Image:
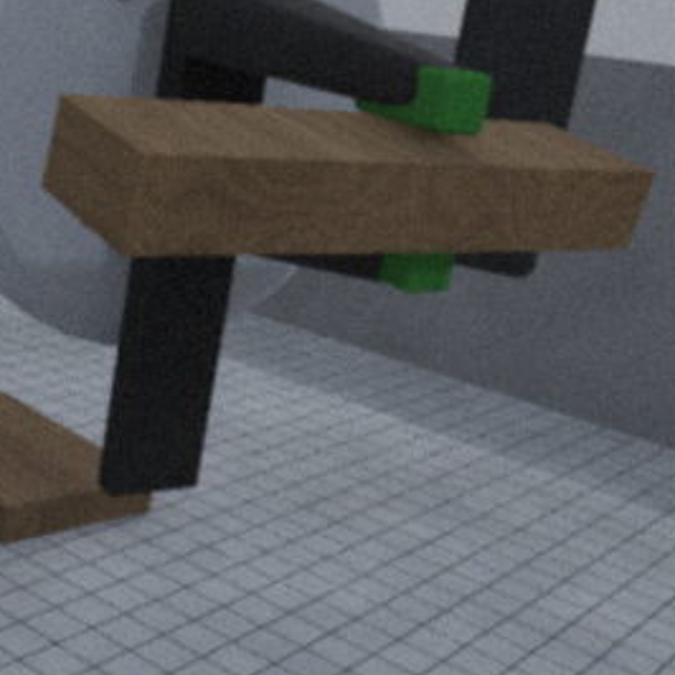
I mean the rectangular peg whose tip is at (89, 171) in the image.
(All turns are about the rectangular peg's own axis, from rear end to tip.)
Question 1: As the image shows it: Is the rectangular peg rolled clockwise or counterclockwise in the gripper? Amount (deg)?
8° clockwise
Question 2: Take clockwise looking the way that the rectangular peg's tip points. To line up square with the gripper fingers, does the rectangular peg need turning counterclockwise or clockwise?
clockwise
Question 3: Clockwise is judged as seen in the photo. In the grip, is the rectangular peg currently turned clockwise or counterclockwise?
clockwise
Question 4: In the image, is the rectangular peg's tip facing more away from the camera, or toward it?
toward
